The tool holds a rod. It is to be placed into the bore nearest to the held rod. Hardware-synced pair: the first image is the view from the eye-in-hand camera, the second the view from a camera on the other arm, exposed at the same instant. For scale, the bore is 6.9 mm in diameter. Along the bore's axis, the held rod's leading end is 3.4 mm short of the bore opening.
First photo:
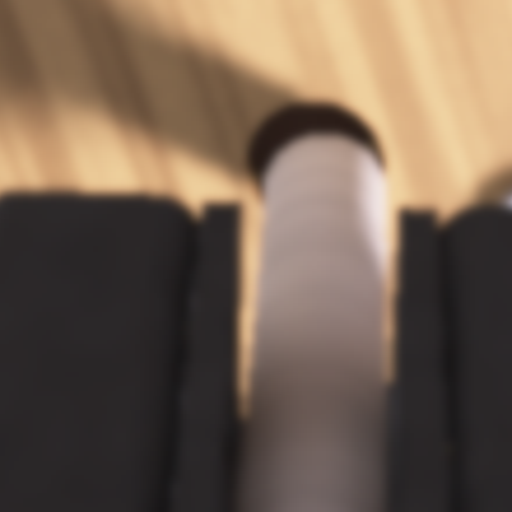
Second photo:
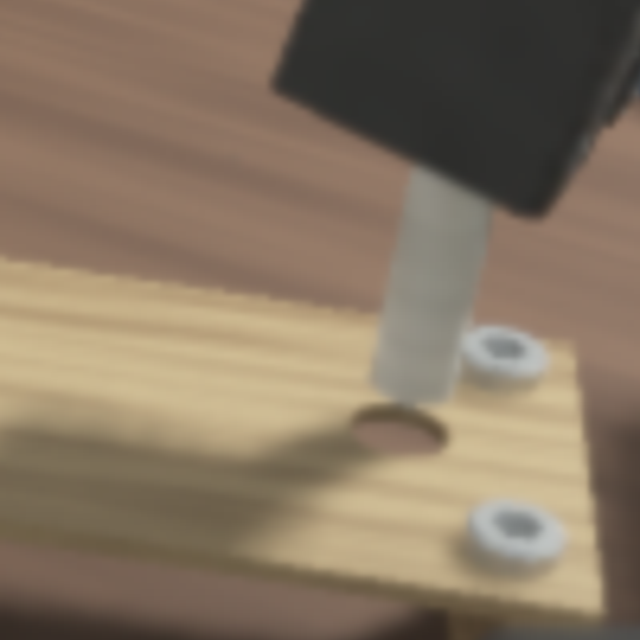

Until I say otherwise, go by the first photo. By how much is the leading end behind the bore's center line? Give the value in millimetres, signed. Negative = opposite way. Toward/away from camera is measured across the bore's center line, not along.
0.0

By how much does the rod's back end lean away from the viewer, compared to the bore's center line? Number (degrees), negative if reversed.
0

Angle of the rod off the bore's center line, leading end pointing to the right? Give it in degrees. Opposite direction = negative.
0

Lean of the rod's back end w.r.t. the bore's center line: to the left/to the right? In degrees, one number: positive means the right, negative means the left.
0

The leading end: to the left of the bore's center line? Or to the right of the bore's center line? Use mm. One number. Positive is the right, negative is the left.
0.5

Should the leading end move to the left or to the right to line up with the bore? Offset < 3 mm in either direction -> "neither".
neither

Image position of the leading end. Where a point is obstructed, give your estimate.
[324, 191]

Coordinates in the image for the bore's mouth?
[315, 165]

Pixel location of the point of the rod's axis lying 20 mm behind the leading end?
[317, 382]

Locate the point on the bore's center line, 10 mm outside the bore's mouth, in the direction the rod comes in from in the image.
[312, 248]

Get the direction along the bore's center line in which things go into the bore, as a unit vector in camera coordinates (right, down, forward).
[-0.02, -0.45, 0.89]

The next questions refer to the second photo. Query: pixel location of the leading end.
[410, 384]

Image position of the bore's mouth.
[399, 429]

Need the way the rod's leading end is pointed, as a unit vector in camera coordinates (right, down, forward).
[-0.08, 0.84, 0.54]

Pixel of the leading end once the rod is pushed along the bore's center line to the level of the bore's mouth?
[401, 426]

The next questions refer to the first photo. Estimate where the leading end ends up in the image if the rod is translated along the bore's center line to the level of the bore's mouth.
[325, 165]

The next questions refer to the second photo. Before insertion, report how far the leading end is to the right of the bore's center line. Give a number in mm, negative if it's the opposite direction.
0.1
